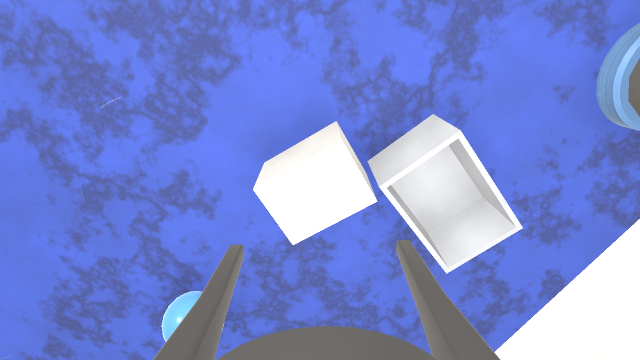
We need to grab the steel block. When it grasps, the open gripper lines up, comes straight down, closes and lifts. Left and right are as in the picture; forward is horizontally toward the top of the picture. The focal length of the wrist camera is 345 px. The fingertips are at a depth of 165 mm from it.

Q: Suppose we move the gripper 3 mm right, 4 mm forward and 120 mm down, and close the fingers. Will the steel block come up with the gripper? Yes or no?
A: No

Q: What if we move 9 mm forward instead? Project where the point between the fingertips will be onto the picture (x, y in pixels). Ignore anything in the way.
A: (320, 232)

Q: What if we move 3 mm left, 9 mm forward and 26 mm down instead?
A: (314, 208)
